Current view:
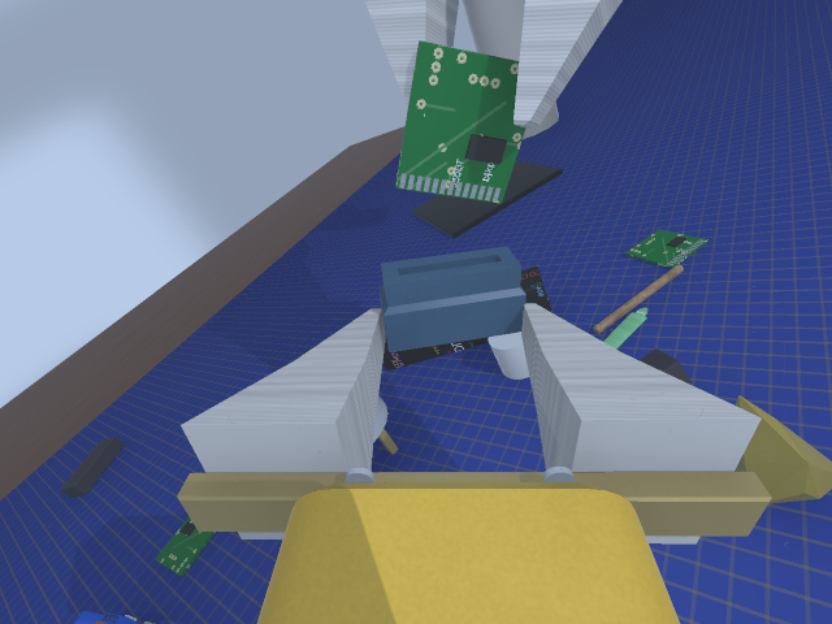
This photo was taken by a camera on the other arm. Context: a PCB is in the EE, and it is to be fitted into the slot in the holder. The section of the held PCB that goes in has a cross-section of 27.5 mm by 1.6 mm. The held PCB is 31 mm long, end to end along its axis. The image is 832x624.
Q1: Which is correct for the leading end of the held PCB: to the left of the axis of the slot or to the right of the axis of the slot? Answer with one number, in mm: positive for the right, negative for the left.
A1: 0.3
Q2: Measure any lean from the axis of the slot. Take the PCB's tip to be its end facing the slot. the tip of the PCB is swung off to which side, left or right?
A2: left
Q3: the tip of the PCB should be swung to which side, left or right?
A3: right
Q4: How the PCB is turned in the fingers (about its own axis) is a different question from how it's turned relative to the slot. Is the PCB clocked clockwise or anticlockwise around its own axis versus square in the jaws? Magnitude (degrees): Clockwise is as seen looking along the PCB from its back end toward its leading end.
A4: Anticlockwise, 31°
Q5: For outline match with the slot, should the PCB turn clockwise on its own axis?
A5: No
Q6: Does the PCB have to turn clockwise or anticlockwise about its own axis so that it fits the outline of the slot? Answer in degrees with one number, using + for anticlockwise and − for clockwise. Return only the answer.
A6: 4
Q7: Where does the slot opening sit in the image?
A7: [449, 264]
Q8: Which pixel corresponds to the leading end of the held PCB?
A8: [449, 195]
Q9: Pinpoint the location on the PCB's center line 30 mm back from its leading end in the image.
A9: [481, 61]
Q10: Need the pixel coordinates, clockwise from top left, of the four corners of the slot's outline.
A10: [397, 268], [497, 254], [501, 261], [399, 275]
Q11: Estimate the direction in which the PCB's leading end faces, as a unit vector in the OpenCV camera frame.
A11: [-0.18, 0.79, 0.59]
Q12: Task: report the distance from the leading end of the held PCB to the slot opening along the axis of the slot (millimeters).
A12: 21.5 mm
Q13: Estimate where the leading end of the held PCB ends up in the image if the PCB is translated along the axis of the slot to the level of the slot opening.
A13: [450, 268]
